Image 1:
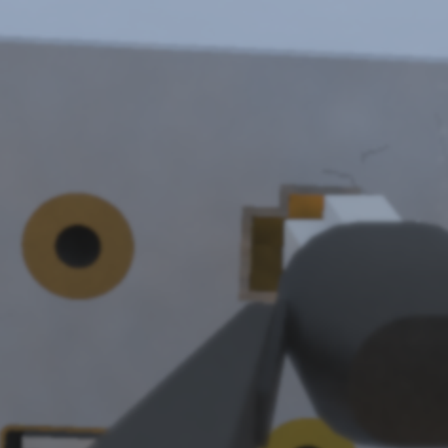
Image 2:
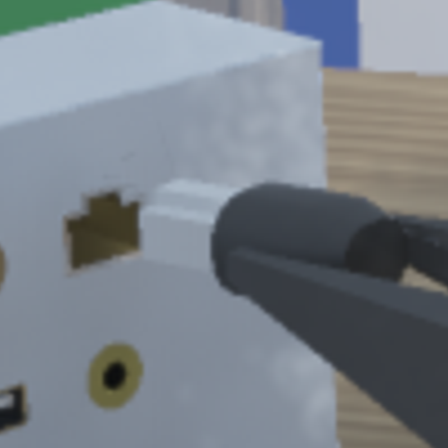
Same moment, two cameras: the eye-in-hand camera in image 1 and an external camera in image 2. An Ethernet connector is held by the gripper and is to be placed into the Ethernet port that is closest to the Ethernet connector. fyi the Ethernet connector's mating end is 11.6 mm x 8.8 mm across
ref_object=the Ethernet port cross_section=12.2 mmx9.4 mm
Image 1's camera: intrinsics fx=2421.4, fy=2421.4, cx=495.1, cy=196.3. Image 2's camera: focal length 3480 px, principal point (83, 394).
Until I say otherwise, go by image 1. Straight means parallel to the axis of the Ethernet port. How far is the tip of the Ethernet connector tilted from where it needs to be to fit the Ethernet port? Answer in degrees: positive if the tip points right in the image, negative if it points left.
-9°
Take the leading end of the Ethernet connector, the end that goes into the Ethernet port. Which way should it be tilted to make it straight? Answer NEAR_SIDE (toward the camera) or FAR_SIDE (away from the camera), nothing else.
NEAR_SIDE
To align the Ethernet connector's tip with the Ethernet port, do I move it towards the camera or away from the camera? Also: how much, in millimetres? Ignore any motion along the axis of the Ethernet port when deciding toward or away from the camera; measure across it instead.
3 mm away
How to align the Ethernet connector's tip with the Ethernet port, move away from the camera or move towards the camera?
away
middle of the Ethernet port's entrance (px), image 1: (317, 256)
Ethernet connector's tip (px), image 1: (350, 257)
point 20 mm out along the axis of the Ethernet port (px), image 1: (316, 325)
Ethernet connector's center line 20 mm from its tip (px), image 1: (393, 321)
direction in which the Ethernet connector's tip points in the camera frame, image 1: [-0.22, -0.23, 0.95]
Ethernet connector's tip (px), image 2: (169, 223)
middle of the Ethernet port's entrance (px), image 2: (105, 235)
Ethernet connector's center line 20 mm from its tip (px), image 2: (281, 243)
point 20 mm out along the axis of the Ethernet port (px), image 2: (196, 266)
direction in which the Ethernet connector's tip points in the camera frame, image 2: [-0.70, -0.16, 0.69]
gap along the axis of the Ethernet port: 11 mm
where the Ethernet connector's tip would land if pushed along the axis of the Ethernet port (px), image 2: (120, 206)
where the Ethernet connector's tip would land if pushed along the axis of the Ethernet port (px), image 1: (349, 222)
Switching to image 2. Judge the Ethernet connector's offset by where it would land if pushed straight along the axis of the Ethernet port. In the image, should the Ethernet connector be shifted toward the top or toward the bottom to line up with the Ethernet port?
Toward the bottom
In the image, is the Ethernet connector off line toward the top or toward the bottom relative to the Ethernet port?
Toward the top
